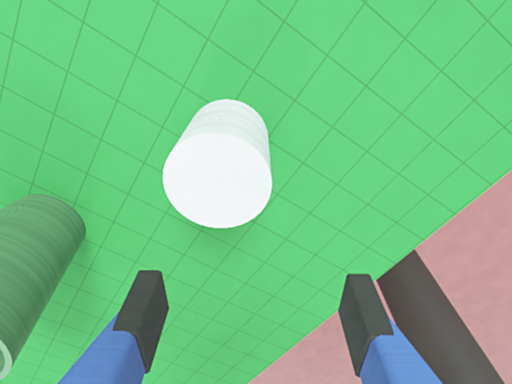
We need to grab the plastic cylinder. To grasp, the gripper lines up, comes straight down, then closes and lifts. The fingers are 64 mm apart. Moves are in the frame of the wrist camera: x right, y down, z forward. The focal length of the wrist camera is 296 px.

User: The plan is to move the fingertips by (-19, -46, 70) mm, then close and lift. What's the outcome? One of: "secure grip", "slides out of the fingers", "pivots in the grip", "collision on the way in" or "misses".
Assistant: secure grip
